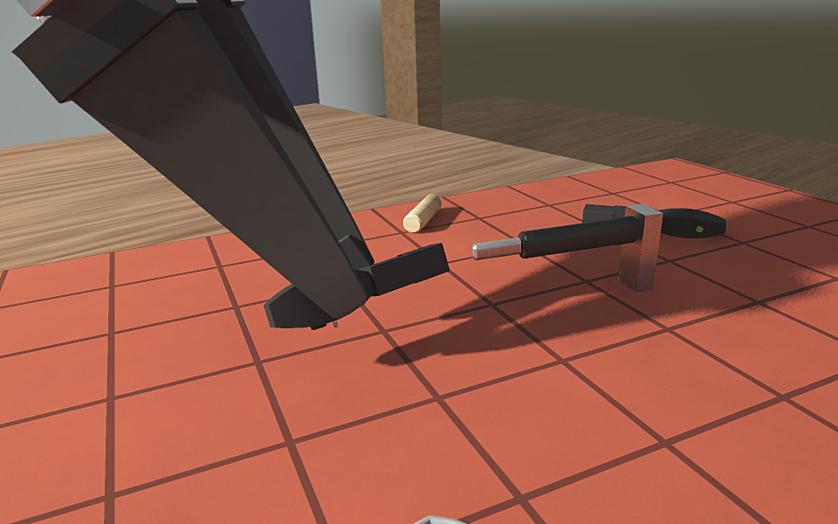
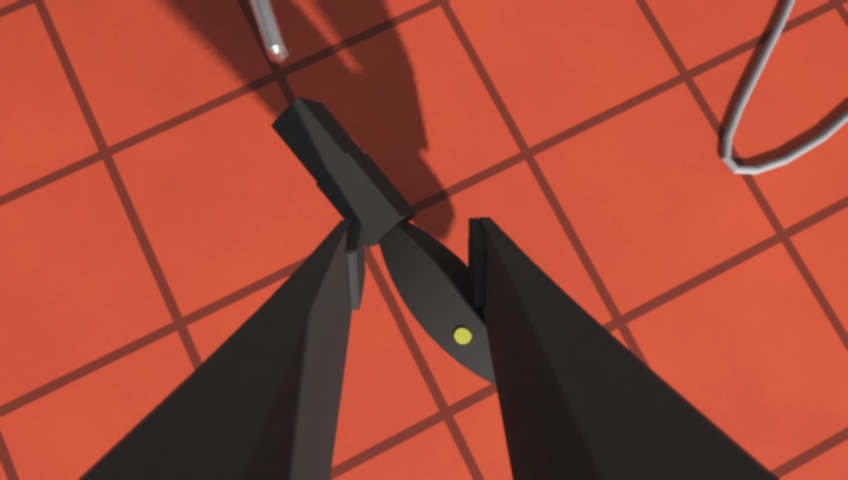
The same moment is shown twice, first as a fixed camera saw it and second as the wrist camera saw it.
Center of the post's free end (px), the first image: (472, 252)
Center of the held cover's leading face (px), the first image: (440, 257)
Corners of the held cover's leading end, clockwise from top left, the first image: (429, 244), (442, 242), (450, 271), (437, 272)
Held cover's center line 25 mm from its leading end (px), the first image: (390, 274)
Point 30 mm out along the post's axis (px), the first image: (403, 262)
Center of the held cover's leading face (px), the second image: (296, 113)
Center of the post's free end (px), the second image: (279, 57)
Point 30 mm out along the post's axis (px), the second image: (317, 175)
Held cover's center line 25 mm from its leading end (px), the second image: (364, 195)
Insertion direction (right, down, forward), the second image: [-0.33, -0.93, 0.15]
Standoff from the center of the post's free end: 14 mm
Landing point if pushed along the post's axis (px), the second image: (278, 58)
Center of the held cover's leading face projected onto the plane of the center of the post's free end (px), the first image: (472, 253)
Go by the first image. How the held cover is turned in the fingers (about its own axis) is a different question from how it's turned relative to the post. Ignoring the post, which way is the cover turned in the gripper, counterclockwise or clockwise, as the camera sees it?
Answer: It's turned counterclockwise in the gripper.
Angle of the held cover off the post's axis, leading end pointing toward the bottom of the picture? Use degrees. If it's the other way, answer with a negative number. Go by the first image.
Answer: -9
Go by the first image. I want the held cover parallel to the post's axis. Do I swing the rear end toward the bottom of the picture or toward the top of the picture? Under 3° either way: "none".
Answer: Up
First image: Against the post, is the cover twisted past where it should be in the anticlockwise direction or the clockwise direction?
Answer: anticlockwise
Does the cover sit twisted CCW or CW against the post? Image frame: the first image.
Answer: It sits twisted 23° CCW.
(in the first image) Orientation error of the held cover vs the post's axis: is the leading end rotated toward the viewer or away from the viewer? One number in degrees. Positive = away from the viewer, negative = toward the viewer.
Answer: 18
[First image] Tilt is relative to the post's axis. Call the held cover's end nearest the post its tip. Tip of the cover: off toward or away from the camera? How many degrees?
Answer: Away, 18°
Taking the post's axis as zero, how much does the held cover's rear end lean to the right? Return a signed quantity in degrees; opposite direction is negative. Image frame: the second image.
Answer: 20
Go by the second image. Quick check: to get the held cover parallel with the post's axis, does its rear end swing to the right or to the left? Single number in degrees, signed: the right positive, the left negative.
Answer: -20
